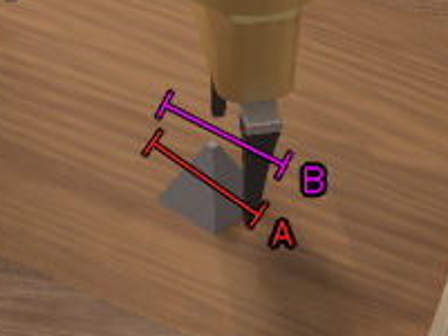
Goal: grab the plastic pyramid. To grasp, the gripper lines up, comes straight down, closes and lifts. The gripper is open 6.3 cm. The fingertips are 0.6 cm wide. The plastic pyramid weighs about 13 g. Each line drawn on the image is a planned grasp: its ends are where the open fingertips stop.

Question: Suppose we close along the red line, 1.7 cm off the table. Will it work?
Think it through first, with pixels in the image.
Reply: Open fingertips: (152, 142) and (257, 215)
Way in: clear.
The fingers overlap it by 1.4 cm from their tips.
Width at the pads: 1.8 cm
Once gripped, the pads press on it about 25° from head-on.
Weight: about 13 g
Center of mass: (210, 182), 0.6 cm horizontally from the middle of where it's gripped
The pads can hold that.
Answer: Yes
